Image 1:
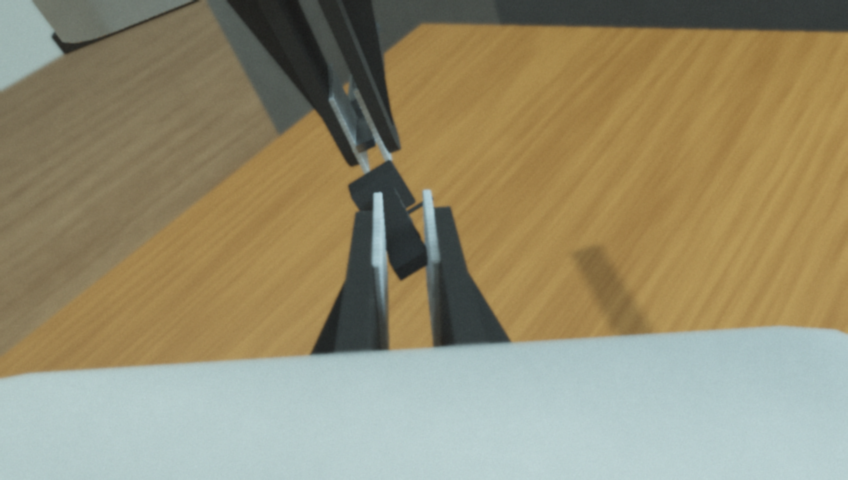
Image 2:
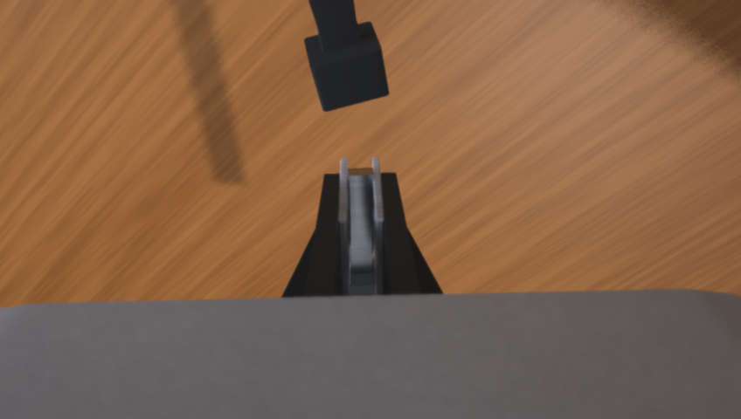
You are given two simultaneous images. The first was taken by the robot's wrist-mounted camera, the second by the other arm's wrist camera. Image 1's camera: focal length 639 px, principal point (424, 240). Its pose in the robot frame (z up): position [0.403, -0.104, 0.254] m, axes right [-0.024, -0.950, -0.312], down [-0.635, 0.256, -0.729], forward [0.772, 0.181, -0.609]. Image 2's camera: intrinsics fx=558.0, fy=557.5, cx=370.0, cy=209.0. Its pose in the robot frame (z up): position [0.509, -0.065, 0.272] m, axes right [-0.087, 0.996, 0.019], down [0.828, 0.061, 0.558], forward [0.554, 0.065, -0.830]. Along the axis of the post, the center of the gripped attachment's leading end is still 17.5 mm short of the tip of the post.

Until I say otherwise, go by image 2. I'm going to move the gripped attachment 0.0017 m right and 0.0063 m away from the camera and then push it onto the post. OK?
Not yet. That move goes the wrong way. Swing the gripped attachment's rear end 10.1° right and 8.4° away from the camera, pivoting on its leading end. Turn it 5.5° clockwise, as seen from its rear end. Move the gripped attachment 0.0017 m right and 0.0063 m towards the camera. Then guide it straight on.

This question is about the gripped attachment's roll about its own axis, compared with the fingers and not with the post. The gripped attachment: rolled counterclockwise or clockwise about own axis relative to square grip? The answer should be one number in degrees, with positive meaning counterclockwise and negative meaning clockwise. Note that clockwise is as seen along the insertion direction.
27.3
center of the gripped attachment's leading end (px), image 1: (378, 187)
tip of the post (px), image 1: (365, 146)
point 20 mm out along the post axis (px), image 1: (365, 175)
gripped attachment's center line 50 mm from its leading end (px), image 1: (406, 250)
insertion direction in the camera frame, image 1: [-0.07, -0.53, 0.85]
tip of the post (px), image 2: (360, 171)
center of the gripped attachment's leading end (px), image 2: (352, 89)
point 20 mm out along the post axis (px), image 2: (360, 93)
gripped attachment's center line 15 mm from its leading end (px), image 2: (337, 27)
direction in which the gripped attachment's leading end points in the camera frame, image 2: [0.17, 0.65, 0.74]
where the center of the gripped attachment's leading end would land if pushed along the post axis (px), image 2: (353, 155)
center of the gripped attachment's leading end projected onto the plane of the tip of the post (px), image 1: (378, 162)
